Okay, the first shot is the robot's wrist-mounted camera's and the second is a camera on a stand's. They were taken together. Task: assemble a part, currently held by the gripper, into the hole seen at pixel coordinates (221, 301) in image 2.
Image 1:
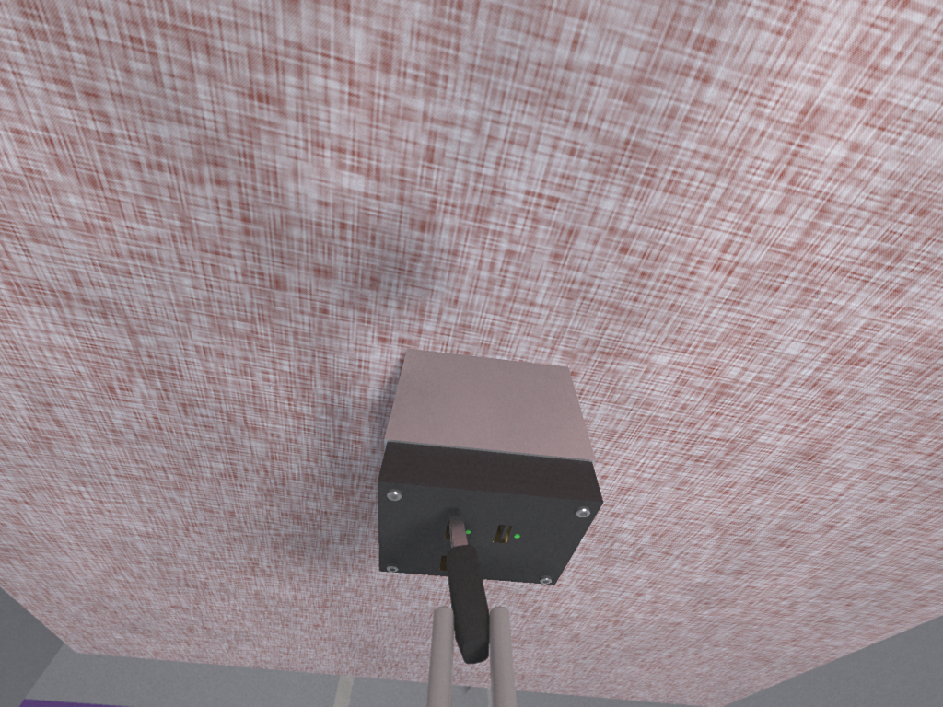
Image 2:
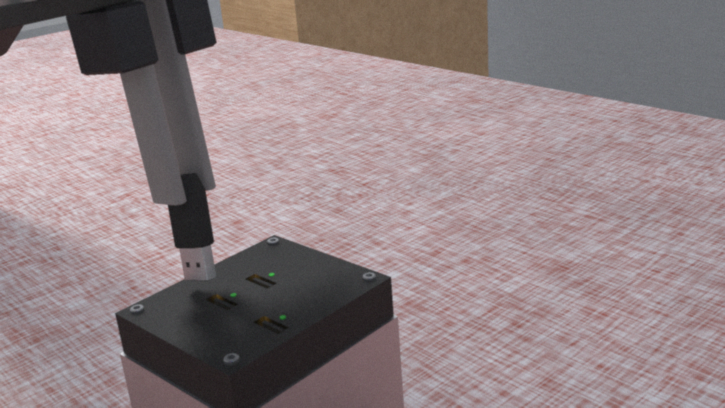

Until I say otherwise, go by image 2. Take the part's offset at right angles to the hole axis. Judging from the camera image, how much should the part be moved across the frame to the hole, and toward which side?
5.8 mm toward the right
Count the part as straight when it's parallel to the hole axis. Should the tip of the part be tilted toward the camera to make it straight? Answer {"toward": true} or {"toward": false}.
{"toward": false}
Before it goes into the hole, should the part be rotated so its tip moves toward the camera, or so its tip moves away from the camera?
It should be rotated so its tip moves away from the camera.
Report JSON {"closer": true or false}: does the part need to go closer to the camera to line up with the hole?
{"closer": true}
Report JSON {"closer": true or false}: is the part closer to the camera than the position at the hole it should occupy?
{"closer": false}
